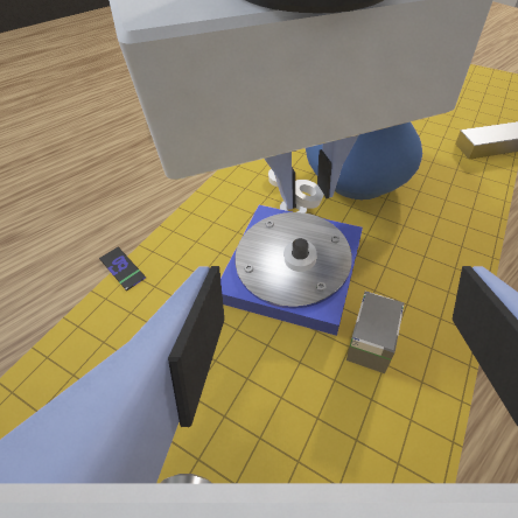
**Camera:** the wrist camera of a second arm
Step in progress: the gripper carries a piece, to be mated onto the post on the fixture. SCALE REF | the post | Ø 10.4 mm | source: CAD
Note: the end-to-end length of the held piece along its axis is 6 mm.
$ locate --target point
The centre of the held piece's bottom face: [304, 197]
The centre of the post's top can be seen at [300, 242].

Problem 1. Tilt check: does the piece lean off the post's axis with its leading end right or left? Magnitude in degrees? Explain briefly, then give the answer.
Leading end at [304, 197]
10 mm back along its center line: [309, 185]
If it were straight, that would be at [305, 186]
The difference has a component of 4.5 px right
At about 1.55 px/mm, that's 4.5 / 1.55 = 2.9 mm
Its back end leans asin(2.9 / 10) = 17° that way, so its leading end points left
Answer: left, 17 degrees

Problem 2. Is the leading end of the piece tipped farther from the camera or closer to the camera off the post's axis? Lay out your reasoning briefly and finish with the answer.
Leading end at [304, 197]
10 mm back along its center line: [309, 185]
If it were straight, that would be at [305, 186]
The difference has a component of 1.0 px farther from the camera
At about 1.05 px/mm, that's 1.0 / 1.05 = 1.0 mm
Its back end leans asin(1.0 / 10) = 6° that way, so its leading end points closer to the camera
Answer: closer

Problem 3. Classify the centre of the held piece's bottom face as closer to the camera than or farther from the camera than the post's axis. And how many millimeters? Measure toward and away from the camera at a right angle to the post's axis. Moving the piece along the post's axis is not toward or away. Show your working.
Leading end at [304, 197], post at [300, 242]
Gap along the axis ≈ 11.5 mm
Pushed straight on, it lands at [304, 209]
Its miss has a component of 32.9 px farther from the camera
Scale that way ≈ 1.13 px/mm
Offset = 32.9 / 1.13 = 29.1 mm
Answer: farther, 29.1 mm
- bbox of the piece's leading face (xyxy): [289, 186, 320, 208]
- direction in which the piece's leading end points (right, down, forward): [-0.30, 0.70, 0.65]
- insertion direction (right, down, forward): [-0.01, 0.66, 0.75]
